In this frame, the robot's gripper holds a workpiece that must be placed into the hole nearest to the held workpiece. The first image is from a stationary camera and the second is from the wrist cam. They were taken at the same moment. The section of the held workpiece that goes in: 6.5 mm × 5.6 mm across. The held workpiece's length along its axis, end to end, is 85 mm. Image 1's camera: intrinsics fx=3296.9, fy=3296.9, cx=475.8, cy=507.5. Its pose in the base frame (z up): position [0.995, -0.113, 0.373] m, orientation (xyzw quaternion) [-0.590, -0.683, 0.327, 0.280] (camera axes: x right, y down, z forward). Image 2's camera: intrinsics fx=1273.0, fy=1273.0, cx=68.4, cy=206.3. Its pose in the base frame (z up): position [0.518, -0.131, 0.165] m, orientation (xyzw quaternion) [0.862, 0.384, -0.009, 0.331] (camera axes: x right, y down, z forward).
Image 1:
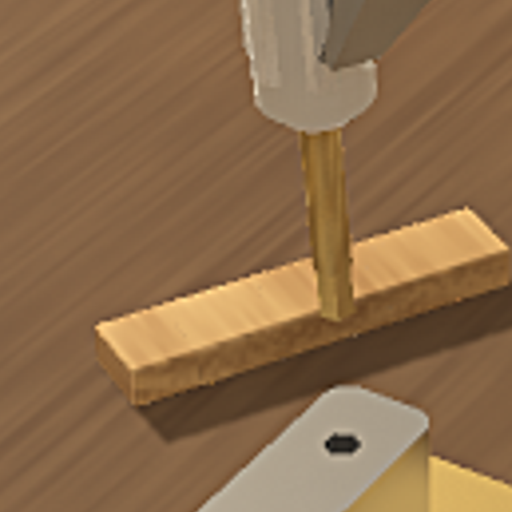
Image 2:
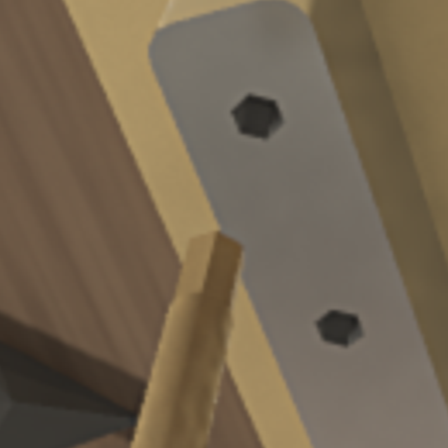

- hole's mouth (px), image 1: (342, 444)
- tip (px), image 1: (337, 310)
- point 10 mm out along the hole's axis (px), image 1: (340, 397)
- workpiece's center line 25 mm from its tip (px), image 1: (325, 187)
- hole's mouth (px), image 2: (257, 117)
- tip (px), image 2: (216, 251)
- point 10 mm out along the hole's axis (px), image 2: (244, 160)
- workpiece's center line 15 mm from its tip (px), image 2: (192, 351)
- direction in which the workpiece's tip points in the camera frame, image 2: [0.24, -0.62, 0.74]
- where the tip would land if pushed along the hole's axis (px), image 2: (257, 117)
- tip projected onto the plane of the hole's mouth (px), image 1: (341, 444)
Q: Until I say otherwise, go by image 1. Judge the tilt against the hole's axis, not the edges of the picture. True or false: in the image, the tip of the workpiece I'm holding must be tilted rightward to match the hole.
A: False
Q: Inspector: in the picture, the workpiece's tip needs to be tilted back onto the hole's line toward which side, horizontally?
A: Left
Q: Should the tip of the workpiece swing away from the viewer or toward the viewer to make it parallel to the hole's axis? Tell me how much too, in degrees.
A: toward, 3.4°
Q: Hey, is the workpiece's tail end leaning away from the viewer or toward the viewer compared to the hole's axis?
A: toward
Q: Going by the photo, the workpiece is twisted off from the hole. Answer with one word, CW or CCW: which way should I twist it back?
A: CCW
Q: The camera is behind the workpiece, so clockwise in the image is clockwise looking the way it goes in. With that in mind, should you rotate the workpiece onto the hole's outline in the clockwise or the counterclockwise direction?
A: Rotate it in the counterclockwise direction.
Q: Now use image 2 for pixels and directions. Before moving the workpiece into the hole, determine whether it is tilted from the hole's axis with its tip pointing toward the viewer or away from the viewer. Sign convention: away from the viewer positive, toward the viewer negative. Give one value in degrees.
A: -3.8
